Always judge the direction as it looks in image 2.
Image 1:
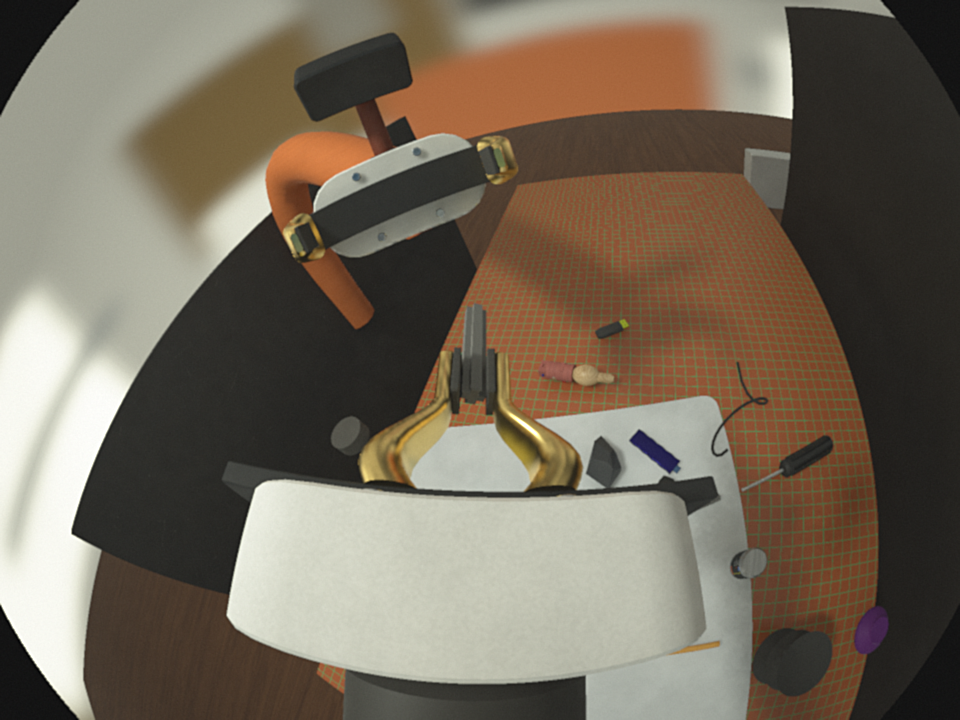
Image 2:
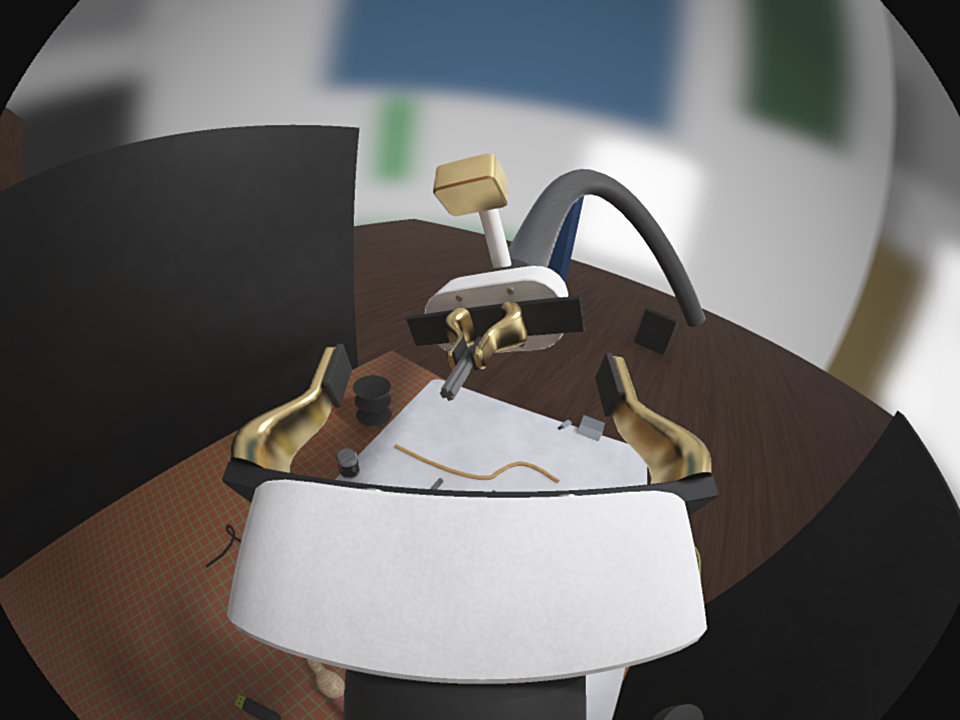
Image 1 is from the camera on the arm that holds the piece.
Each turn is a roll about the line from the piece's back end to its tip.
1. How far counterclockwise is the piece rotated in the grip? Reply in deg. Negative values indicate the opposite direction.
14
